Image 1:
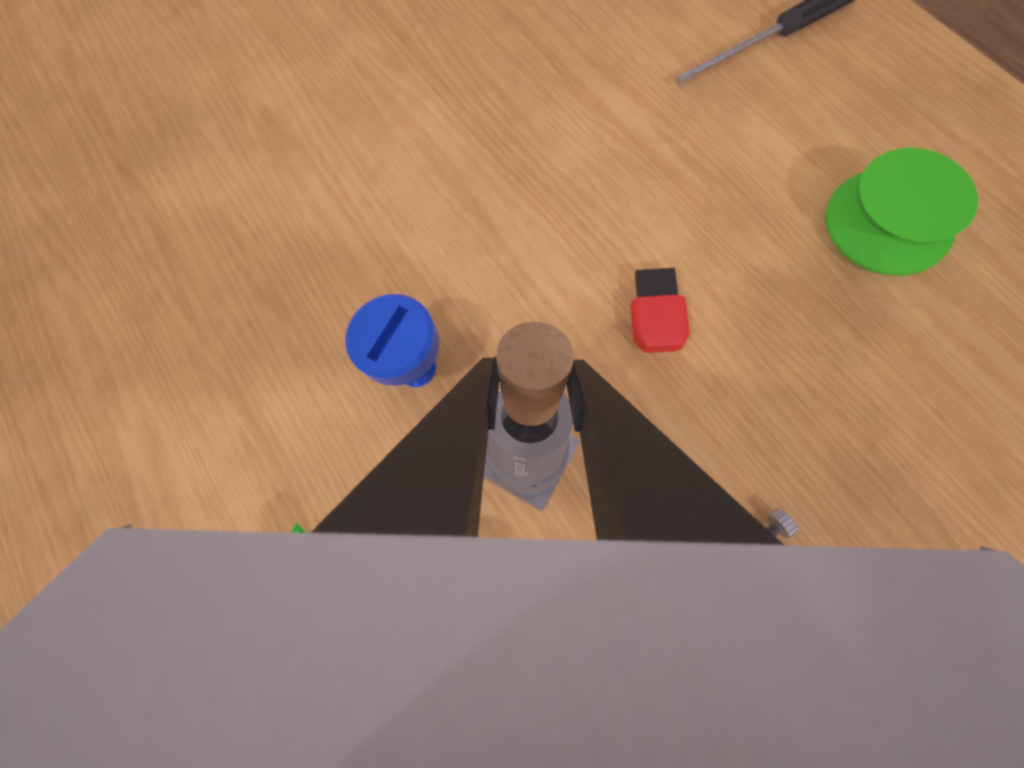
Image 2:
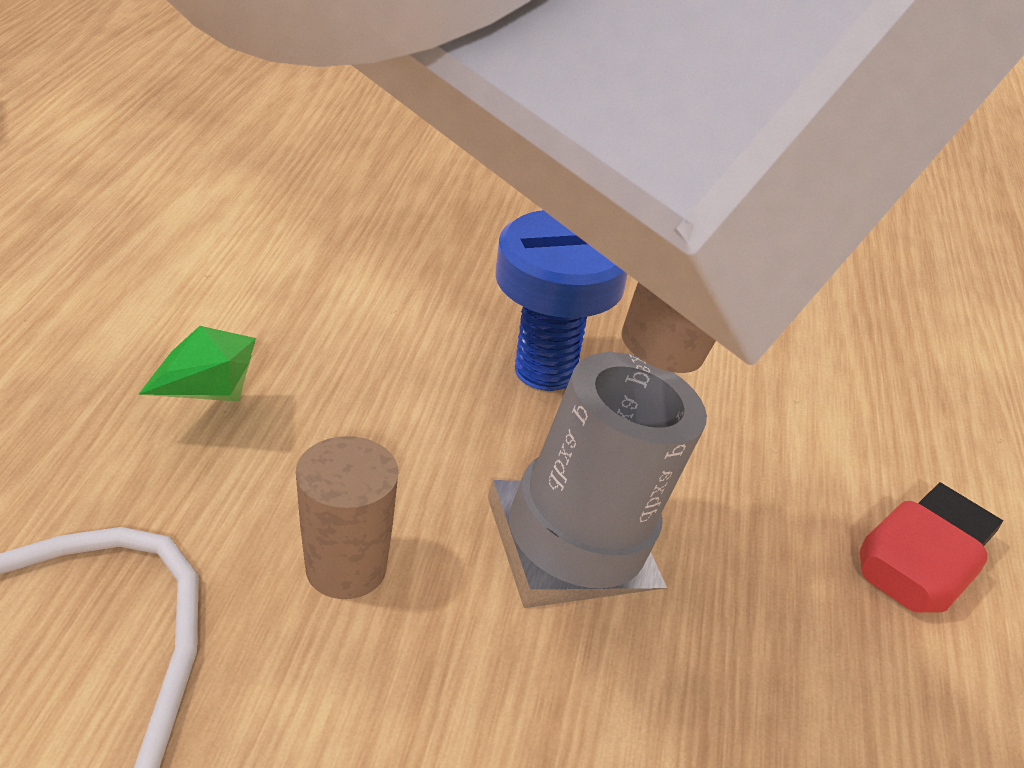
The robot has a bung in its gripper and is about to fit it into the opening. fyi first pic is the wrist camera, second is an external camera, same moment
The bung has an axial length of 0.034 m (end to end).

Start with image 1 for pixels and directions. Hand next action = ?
It's lined up and straight, so guide it straight in.
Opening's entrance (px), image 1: (529, 415)
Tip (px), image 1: (531, 399)
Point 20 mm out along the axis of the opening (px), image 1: (531, 394)
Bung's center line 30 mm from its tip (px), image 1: (534, 360)
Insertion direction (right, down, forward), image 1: [0.00, 0.43, 0.90]
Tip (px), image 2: (662, 345)
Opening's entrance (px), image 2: (639, 396)
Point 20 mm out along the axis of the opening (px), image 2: (670, 328)
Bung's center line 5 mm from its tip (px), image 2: (670, 327)
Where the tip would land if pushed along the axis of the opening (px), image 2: (639, 395)
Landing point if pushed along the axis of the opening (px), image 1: (529, 415)
